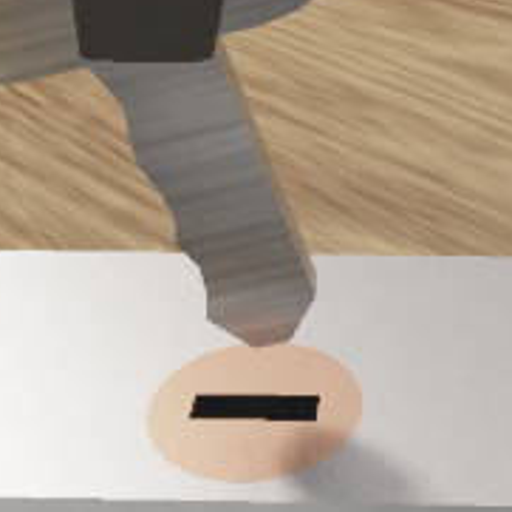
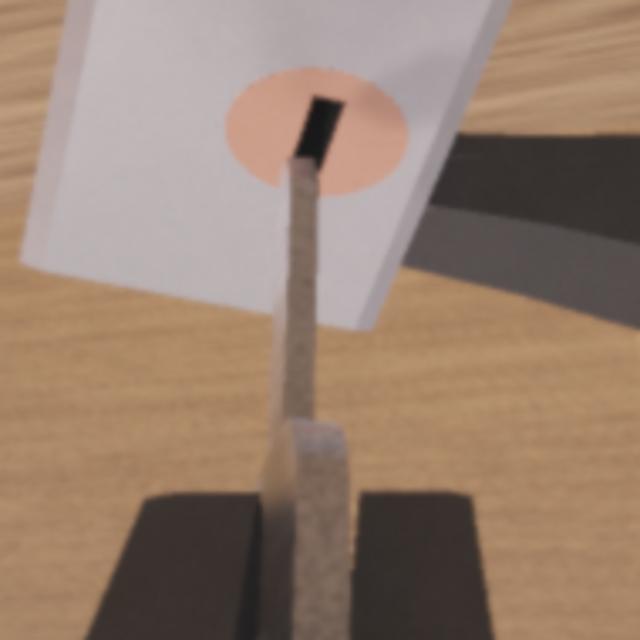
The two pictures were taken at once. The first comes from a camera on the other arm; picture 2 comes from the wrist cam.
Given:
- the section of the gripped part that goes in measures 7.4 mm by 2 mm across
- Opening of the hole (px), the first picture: x=255, y=407
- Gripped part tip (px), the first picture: x=273, y=334
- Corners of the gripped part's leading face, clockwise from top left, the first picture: x=257, y=327, x=292, y=319, x=289, y=341, x=255, y=348
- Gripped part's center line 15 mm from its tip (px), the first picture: x=187, y=138
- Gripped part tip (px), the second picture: x=297, y=165
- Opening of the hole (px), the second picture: x=317, y=134
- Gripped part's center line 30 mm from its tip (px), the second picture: x=284, y=598
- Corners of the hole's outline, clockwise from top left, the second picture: x=312, y=93, x=346, y=101, x=320, y=173, x=288, y=166
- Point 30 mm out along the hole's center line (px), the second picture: x=281, y=491
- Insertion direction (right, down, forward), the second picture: [0.01, -0.69, 0.73]
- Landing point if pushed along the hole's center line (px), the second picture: x=302, y=118
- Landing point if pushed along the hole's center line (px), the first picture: x=279, y=393
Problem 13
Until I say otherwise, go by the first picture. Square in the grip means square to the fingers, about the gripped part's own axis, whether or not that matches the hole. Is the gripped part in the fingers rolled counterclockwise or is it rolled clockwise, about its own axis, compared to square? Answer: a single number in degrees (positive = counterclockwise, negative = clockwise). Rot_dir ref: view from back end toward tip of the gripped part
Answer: -16
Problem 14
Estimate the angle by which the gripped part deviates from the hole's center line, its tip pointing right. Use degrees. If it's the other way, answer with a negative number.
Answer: 15
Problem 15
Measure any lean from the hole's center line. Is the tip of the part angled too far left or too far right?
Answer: Too far right
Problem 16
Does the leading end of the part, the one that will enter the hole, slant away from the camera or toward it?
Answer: away
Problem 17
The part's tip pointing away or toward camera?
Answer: away
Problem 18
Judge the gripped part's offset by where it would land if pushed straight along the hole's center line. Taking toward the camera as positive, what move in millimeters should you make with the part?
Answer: 1.1 mm
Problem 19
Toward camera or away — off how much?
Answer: 1.1 mm away from the camera.
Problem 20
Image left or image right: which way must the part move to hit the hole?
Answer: Image left
